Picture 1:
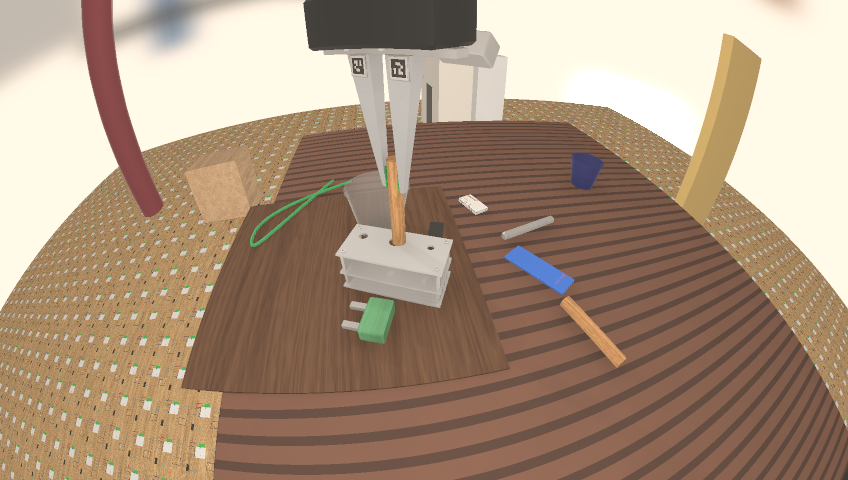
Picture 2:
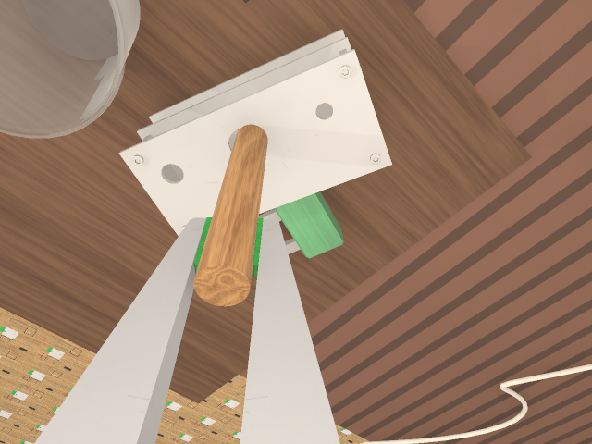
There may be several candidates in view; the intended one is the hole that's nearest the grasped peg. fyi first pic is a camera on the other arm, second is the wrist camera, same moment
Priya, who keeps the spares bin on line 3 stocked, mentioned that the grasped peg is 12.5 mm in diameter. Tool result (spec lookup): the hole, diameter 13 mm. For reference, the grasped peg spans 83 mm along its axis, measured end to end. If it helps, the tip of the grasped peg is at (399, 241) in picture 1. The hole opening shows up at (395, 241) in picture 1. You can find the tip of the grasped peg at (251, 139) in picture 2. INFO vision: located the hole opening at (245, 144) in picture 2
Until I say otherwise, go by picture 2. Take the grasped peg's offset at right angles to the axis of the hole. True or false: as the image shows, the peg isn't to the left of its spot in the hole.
True

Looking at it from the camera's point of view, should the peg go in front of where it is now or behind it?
behind

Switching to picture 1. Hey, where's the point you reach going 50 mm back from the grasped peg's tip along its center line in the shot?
(396, 195)

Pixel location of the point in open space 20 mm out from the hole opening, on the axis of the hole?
(394, 224)

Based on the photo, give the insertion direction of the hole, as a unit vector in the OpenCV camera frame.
[0.00, 0.77, 0.63]

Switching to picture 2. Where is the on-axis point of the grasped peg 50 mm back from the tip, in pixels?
(238, 207)

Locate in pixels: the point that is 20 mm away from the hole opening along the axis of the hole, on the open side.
(239, 166)

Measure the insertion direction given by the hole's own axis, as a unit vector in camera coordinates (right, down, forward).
[-0.01, -0.55, 0.83]

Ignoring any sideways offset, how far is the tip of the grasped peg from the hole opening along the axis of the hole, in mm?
0.1 mm

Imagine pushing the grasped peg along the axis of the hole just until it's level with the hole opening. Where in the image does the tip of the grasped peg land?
(251, 139)

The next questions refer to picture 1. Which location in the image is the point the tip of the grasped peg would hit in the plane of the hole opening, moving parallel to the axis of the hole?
(399, 241)

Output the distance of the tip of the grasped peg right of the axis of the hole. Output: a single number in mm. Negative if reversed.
3.2

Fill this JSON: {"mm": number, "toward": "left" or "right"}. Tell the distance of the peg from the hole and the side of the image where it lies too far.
{"mm": 3.2, "toward": "right"}
